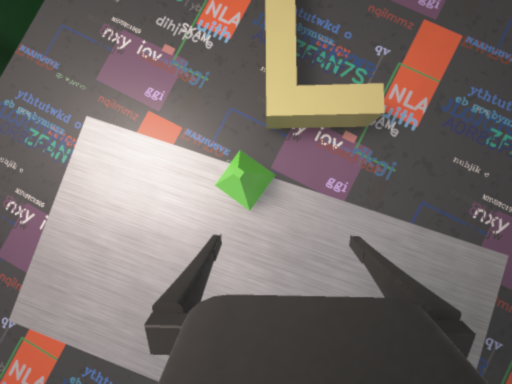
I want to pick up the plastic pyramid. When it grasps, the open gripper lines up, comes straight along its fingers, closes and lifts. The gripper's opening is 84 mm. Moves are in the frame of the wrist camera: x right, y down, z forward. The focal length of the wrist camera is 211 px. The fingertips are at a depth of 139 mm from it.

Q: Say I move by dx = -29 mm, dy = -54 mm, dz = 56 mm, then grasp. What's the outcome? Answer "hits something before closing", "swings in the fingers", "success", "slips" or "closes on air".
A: slips

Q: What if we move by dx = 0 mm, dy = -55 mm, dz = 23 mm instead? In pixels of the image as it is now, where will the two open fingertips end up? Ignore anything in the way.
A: (226, 161) and (336, 161)

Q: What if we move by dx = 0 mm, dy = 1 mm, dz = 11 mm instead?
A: (224, 237) and (342, 238)

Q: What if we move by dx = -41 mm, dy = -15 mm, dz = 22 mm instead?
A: (172, 214) and (281, 214)

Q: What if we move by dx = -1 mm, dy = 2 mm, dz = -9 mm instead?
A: (217, 245) and (353, 247)
